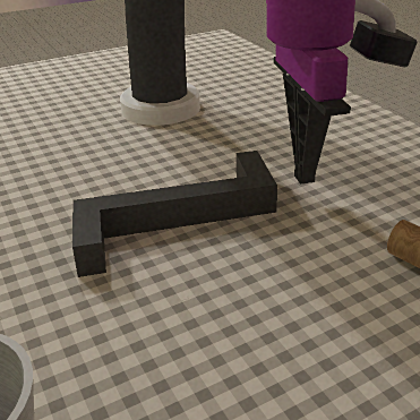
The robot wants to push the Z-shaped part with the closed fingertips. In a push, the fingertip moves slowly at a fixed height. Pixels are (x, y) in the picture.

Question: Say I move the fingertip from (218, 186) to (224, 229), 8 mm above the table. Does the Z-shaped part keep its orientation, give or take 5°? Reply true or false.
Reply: false
